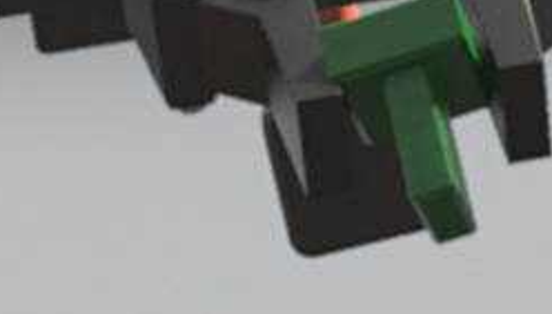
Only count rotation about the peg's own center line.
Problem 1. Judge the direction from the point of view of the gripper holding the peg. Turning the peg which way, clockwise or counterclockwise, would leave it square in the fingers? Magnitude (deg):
counterclockwise, 14°
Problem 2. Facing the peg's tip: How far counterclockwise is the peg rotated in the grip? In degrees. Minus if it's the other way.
14
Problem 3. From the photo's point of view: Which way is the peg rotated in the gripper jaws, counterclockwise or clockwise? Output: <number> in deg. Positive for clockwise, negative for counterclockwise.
-14
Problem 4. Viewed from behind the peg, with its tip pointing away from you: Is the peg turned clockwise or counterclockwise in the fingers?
clockwise
